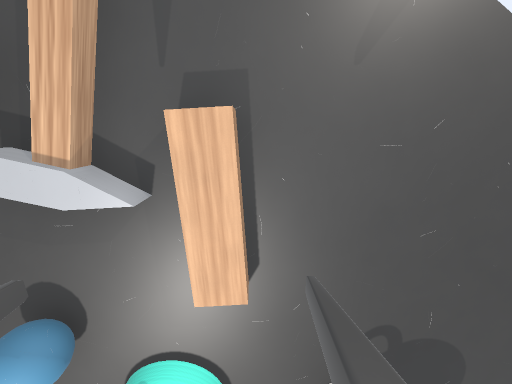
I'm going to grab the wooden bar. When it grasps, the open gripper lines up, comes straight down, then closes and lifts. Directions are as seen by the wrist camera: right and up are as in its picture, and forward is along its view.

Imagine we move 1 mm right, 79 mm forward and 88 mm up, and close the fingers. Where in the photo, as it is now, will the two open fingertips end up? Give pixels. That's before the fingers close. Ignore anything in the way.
(137, 124) and (284, 122)

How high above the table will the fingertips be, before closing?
6 mm

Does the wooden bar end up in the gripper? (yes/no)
yes
